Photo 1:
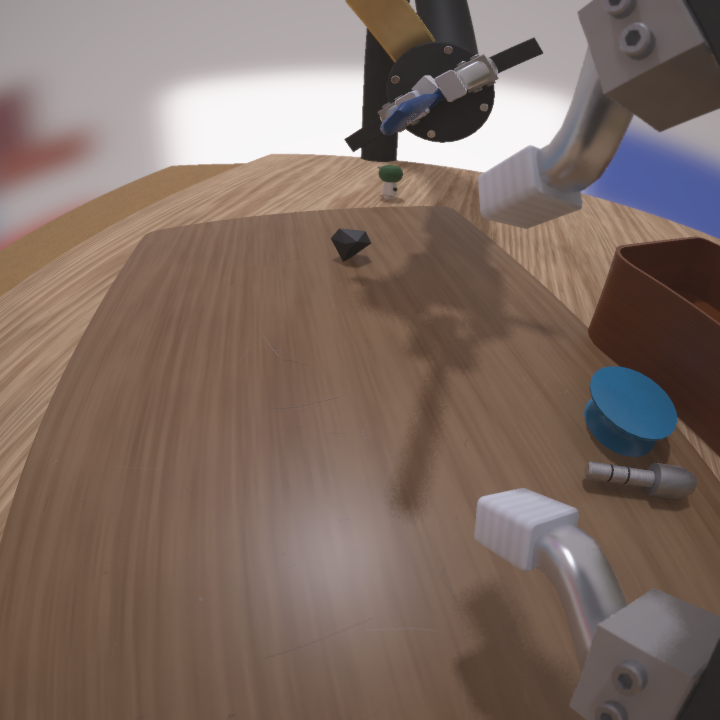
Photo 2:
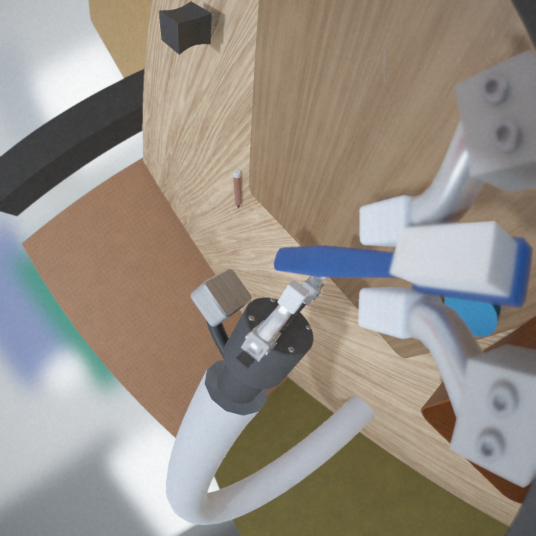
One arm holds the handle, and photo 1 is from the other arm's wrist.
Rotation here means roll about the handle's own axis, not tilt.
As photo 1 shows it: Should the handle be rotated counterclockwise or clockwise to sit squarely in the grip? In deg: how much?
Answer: 16° clockwise
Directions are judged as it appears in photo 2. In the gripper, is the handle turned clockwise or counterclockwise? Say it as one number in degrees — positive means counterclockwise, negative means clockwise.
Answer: -16
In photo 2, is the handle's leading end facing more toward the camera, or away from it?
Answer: Away
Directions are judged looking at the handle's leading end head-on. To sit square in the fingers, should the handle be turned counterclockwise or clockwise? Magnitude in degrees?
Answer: 16° clockwise
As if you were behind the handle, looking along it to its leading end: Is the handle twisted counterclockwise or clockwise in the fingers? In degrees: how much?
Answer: 16° clockwise
